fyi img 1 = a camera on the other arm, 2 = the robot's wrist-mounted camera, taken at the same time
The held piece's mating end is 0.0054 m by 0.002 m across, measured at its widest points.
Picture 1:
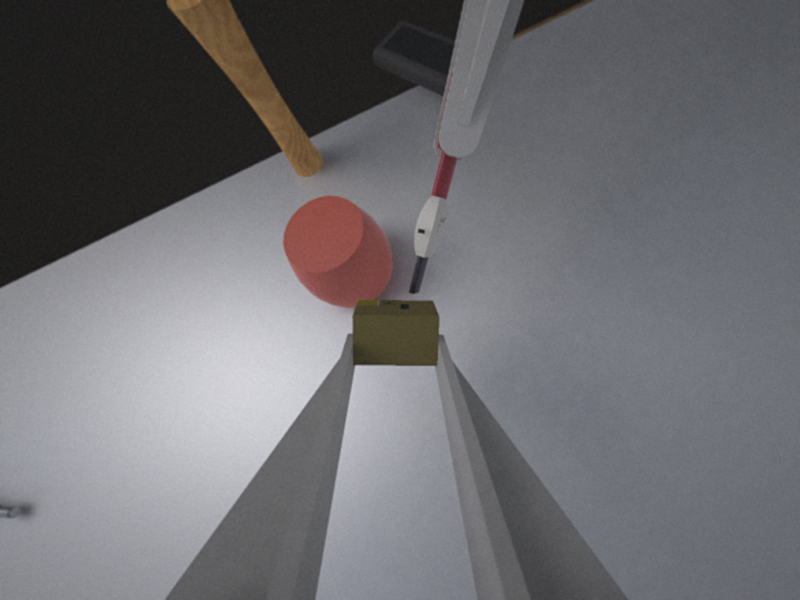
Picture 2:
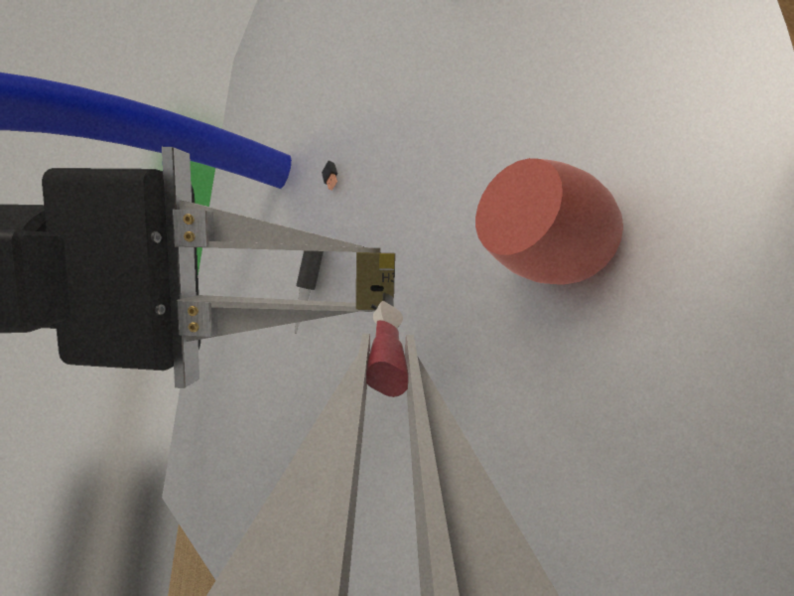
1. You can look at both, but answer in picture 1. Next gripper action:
Tilt the held piece's back end 13 degrees left, pivoting on its tip. Roll it 31 degrees counterclockwise, as seen from its back end. Move the held piece 2.9 mm left and 5.2 mm to the near side. Then guide it straight in.
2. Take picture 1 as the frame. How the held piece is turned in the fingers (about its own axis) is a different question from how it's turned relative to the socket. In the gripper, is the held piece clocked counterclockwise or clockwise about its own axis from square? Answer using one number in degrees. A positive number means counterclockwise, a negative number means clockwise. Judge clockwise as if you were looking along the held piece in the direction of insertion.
-31
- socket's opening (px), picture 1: (404, 306)
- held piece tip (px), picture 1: (413, 292)
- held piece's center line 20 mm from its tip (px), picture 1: (429, 232)
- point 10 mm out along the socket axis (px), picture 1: (405, 275)
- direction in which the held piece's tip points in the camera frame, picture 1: [-0.23, 0.94, 0.26]
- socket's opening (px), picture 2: (377, 288)
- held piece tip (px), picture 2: (388, 296)
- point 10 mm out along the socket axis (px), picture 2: (376, 291)
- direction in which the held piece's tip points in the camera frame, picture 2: [0.00, -0.36, 0.93]
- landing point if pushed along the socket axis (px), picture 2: (388, 295)
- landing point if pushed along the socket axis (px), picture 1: (413, 302)
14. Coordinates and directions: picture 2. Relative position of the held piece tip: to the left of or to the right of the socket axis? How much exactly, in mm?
4.9 mm right
